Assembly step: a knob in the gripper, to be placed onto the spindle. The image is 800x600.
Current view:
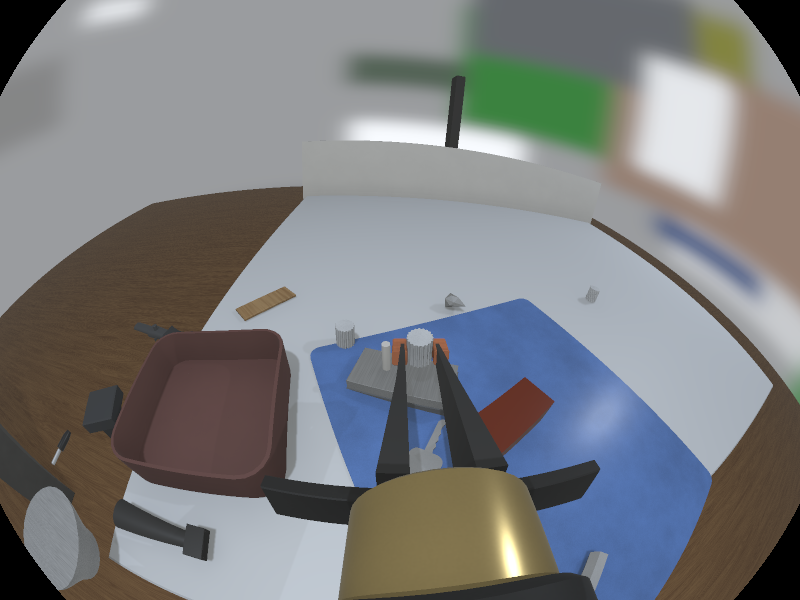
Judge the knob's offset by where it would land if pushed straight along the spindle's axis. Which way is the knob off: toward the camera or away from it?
Toward the camera, 16.1 mm.
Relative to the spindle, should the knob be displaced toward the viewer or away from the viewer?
Away from the viewer
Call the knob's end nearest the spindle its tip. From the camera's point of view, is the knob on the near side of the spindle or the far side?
The near side.
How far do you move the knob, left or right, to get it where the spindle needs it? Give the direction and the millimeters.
24.3 mm left
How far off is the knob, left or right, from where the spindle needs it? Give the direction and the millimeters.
24.3 mm right
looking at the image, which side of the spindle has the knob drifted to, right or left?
right
